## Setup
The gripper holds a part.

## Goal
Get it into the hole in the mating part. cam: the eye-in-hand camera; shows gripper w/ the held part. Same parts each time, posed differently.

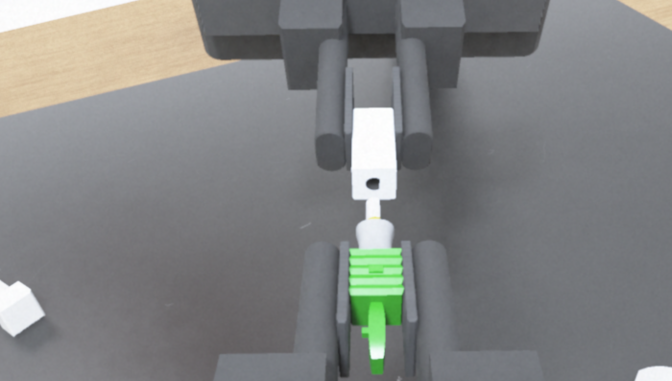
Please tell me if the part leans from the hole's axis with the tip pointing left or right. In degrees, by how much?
0.0 deg

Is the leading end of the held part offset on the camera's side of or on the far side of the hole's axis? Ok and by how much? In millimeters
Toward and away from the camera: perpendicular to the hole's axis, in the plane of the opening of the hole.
0.0 mm

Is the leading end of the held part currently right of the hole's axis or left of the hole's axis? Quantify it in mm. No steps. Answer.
0.0 mm

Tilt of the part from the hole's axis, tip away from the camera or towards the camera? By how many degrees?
0.0 deg

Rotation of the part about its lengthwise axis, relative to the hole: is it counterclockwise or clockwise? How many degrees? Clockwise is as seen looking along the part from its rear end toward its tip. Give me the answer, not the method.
0.0 deg
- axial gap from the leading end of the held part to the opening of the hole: 6.5 mm

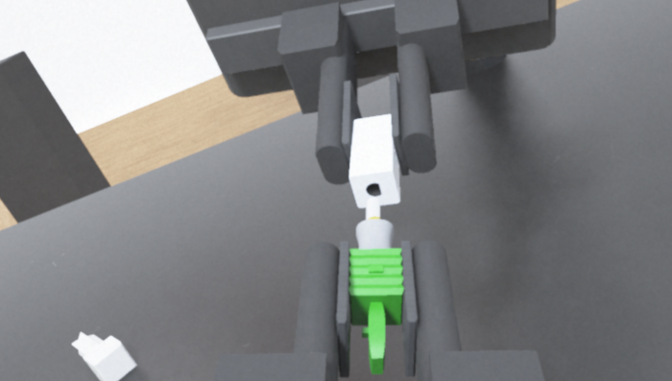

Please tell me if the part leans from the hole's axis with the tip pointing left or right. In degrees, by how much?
left, 2.1 deg

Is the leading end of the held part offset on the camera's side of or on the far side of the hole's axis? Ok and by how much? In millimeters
0.0 mm

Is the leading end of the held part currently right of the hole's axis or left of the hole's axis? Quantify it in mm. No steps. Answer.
0.0 mm

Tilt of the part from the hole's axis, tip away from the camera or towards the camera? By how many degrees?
towards, 3.3 deg

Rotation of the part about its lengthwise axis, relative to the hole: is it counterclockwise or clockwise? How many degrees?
clockwise, 11.3 deg
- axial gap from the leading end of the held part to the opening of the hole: 4.7 mm

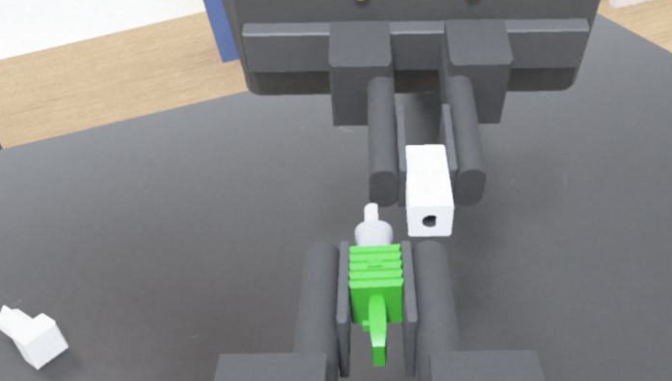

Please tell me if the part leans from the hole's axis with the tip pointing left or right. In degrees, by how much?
left, 1.2 deg

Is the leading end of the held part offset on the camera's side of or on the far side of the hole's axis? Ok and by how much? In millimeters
camera's side, 6.3 mm

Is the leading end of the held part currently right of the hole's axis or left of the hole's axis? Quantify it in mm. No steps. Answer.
left, 14.3 mm

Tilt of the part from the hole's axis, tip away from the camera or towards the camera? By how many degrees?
away, 5.0 deg

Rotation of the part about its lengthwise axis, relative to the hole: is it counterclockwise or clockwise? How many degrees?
counterclockwise, 1.6 deg
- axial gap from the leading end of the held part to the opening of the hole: 0.8 mm

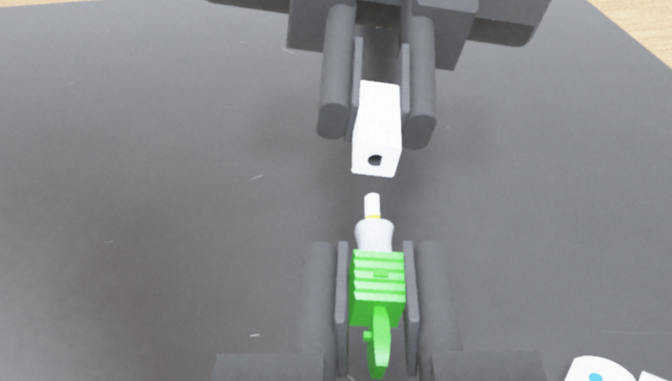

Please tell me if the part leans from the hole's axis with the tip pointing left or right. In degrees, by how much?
left, 1.7 deg

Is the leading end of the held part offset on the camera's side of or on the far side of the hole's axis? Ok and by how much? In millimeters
far side, 1.4 mm

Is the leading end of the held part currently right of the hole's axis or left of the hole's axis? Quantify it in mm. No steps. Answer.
left, 0.8 mm

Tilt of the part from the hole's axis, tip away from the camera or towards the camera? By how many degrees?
towards, 1.2 deg

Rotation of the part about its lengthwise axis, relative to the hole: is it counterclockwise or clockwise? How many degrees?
counterclockwise, 0.9 deg
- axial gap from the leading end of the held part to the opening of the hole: 11.3 mm

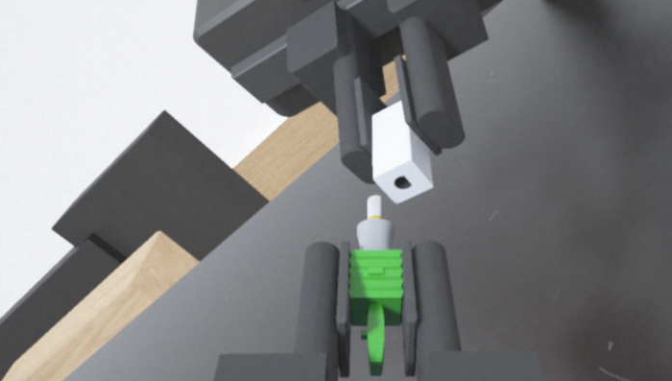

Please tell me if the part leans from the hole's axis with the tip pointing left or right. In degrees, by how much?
right, 0.9 deg

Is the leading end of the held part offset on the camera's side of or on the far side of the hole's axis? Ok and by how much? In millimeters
far side, 3.4 mm

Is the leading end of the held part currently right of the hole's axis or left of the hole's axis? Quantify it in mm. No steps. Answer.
left, 6.8 mm

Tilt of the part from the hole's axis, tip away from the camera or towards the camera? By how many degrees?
towards, 2.3 deg

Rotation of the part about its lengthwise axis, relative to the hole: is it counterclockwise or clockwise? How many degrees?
clockwise, 33.1 deg
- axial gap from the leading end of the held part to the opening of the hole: 2.4 mm

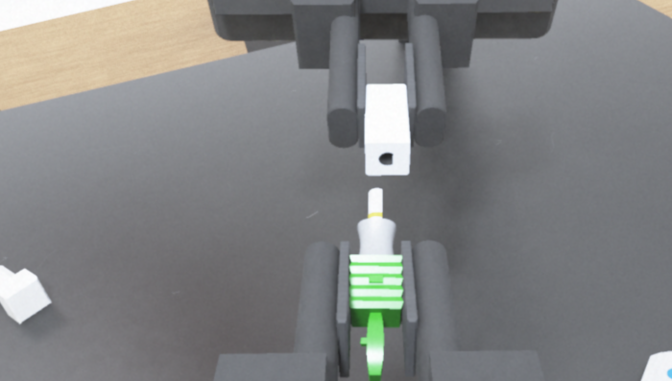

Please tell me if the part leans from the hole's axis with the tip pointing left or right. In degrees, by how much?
right, 1.4 deg

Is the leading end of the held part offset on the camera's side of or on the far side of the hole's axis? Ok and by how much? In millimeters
far side, 1.3 mm

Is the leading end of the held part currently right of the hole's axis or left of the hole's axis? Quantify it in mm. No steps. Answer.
left, 2.7 mm

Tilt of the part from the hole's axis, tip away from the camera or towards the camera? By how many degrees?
towards, 12.7 deg

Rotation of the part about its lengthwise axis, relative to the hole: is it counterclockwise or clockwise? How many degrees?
0.0 deg
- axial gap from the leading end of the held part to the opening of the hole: 10.5 mm

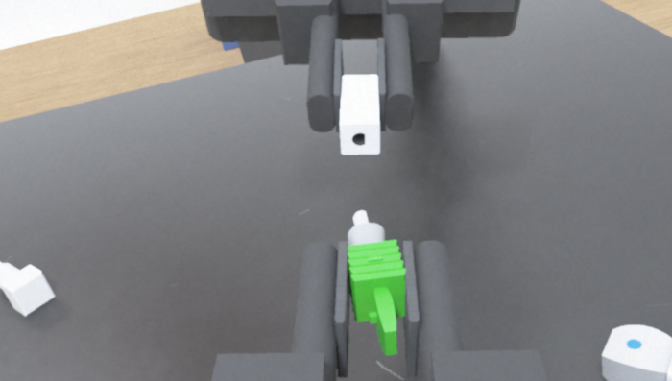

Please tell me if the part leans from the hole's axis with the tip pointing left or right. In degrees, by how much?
left, 7.4 deg

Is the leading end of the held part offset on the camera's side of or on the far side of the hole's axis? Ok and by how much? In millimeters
far side, 1.2 mm

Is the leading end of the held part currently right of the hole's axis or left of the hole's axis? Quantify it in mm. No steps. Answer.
right, 0.4 mm

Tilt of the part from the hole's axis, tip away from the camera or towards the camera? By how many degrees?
away, 13.1 deg

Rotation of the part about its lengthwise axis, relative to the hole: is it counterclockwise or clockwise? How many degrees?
counterclockwise, 1.0 deg
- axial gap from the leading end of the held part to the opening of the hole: 28.9 mm

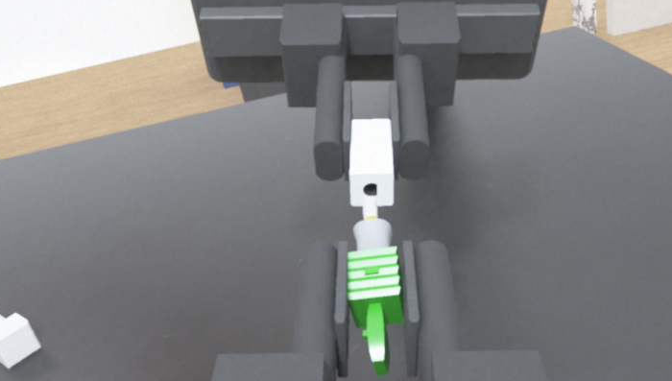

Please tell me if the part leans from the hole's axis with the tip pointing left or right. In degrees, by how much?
left, 1.7 deg

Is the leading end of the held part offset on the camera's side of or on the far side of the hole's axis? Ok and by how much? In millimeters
camera's side, 2.9 mm

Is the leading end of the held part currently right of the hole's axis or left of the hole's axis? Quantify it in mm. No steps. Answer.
left, 0.2 mm

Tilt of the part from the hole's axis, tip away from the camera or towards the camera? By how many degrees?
towards, 6.1 deg

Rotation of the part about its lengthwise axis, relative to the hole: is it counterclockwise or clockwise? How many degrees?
counterclockwise, 8.3 deg
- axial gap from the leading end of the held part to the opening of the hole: 7.7 mm
